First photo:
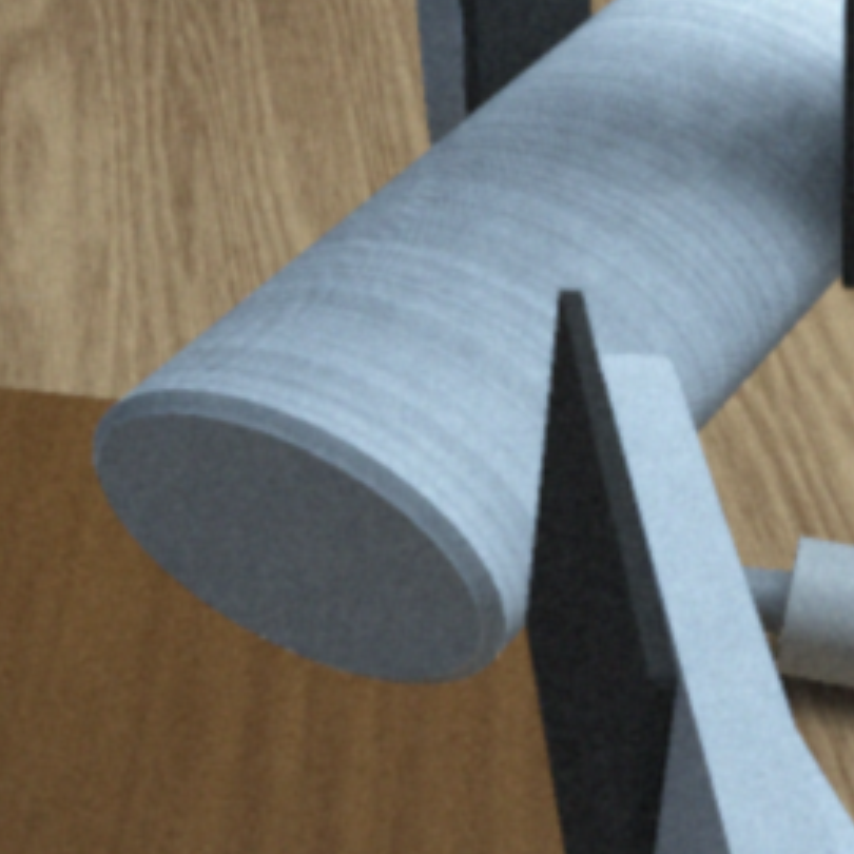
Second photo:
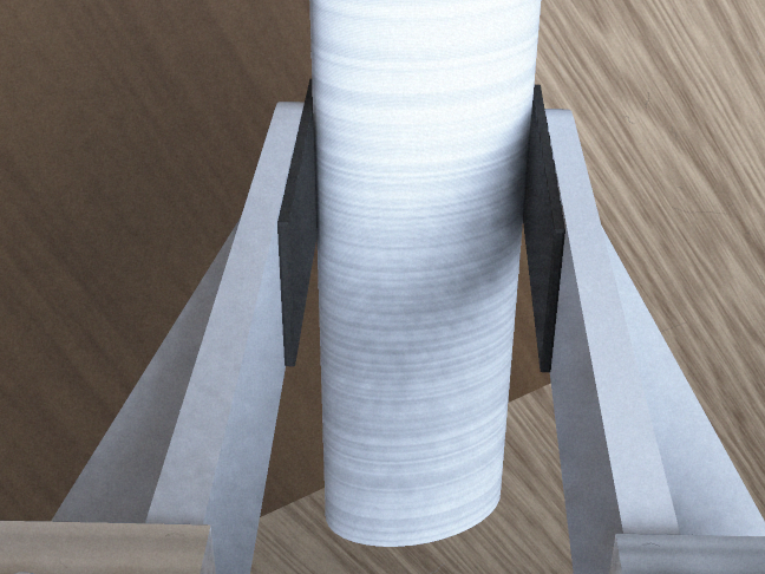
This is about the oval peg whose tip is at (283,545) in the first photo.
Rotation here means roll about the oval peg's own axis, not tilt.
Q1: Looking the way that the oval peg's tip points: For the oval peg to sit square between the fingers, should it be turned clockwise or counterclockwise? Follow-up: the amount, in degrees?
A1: clockwise, 16 deg

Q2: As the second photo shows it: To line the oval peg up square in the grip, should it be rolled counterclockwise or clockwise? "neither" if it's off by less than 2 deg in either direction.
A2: clockwise

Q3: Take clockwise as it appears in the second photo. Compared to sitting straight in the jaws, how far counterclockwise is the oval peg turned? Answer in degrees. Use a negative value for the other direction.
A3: 16
